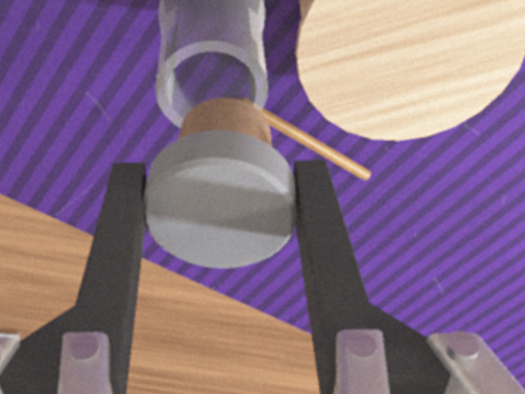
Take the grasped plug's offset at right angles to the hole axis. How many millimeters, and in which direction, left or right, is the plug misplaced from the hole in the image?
3 mm, right

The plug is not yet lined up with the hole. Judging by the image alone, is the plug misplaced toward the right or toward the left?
Toward the right

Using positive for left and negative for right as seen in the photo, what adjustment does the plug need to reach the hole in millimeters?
+3 mm

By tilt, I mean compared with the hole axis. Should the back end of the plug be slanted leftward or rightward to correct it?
It should be slanted rightward.

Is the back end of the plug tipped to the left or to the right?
left

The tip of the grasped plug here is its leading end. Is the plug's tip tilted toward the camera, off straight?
Yes.
